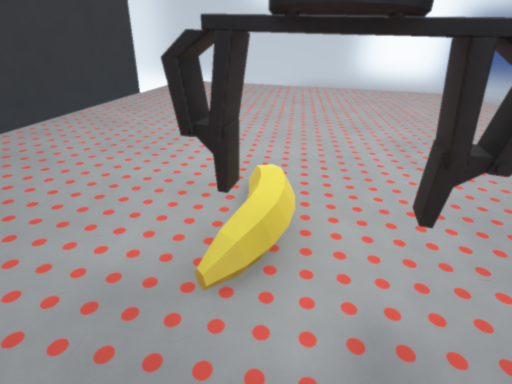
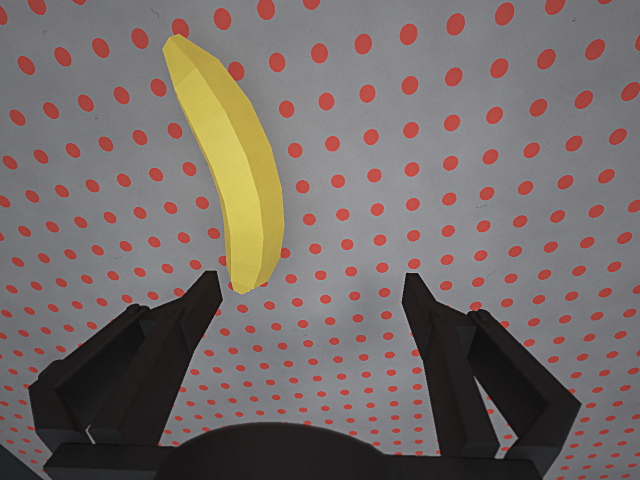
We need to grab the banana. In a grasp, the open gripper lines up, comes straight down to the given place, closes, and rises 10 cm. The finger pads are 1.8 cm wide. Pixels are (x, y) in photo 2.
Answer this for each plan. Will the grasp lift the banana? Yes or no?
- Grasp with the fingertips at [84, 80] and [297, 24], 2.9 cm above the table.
No
